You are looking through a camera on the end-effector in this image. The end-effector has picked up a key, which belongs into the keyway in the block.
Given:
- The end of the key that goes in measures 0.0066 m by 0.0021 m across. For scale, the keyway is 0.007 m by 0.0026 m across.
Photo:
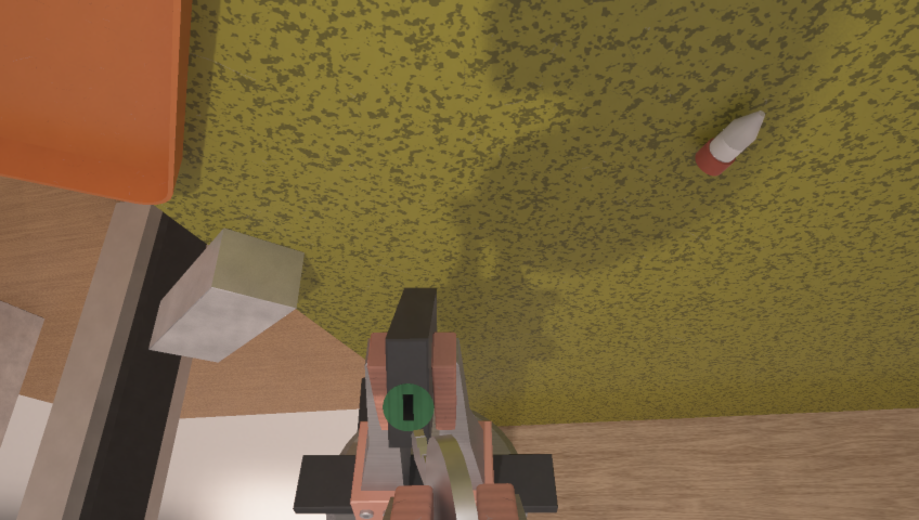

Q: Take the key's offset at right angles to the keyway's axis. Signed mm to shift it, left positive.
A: 3.0 mm
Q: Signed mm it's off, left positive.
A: -3.0 mm
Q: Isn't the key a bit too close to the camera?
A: Yes
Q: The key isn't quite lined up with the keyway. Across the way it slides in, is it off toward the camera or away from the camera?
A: toward
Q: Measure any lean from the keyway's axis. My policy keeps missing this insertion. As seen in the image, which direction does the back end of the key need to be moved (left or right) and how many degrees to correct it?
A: Left, 12.9 degrees
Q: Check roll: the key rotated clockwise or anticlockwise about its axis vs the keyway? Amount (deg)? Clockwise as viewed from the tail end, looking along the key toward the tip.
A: anticlockwise, 1.2°
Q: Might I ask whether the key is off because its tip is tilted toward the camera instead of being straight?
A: No
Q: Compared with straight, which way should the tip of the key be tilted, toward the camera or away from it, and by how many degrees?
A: Toward the camera, 6.7°
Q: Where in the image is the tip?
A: (416, 438)
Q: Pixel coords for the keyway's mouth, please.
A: (408, 407)
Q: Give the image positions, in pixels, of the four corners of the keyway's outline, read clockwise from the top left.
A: (402, 394), (413, 394), (413, 420), (403, 420)
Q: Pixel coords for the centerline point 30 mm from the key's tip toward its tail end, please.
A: (446, 511)
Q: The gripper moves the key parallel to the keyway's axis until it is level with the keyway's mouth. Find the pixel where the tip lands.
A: (421, 406)
